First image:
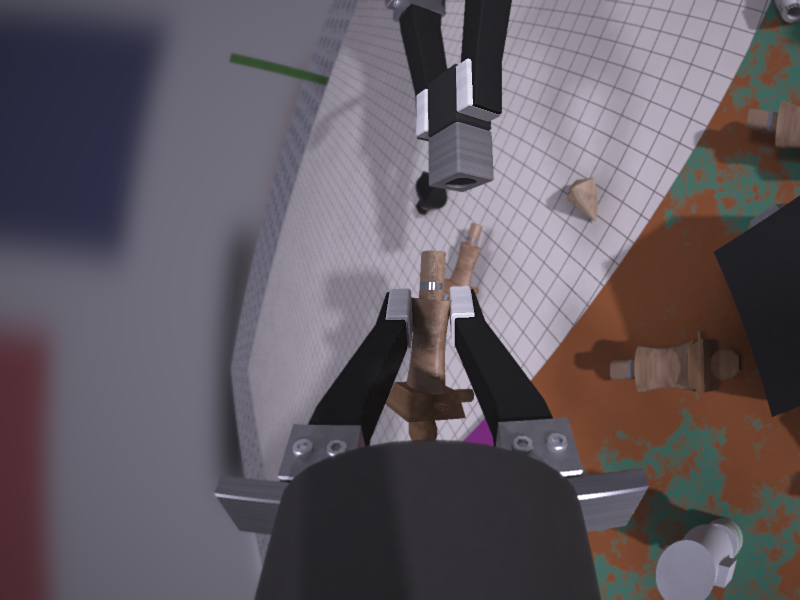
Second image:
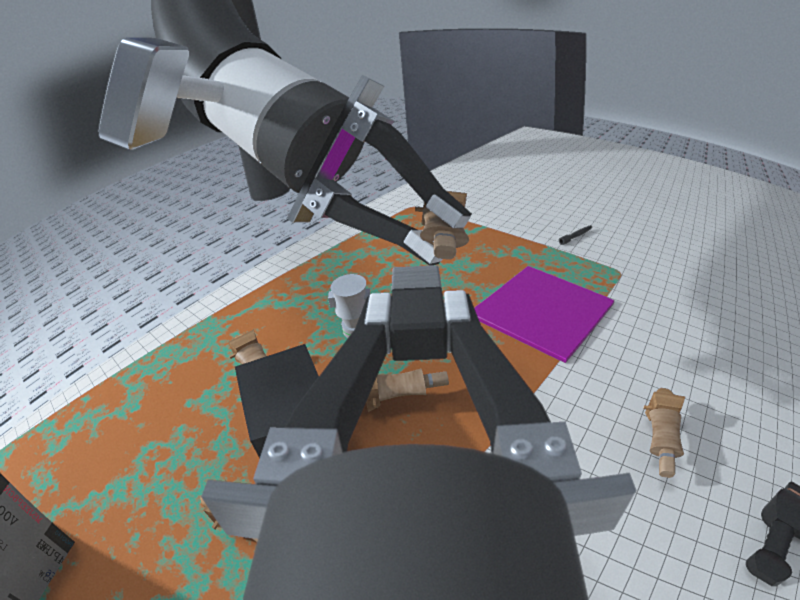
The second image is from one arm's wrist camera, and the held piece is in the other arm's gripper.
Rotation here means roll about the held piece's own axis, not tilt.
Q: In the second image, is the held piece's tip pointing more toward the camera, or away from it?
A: Toward
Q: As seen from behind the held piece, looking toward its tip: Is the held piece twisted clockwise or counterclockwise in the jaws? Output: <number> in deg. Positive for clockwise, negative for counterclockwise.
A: 26
